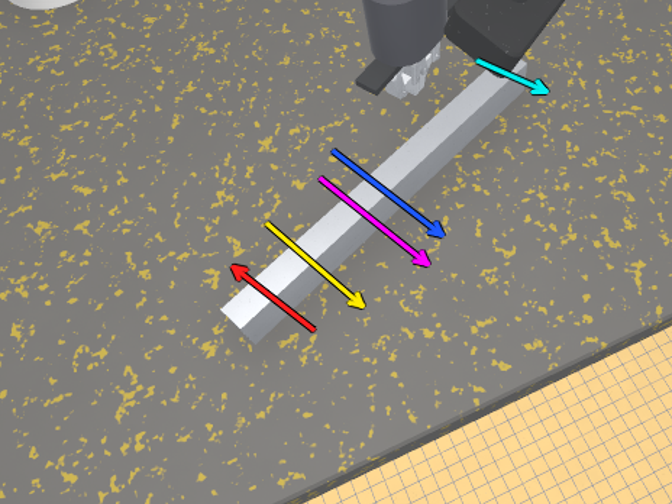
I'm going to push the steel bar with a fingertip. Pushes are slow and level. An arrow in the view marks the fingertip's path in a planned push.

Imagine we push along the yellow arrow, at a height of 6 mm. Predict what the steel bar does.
It slides, and turns counterclockwise by about 25° (seen from above).
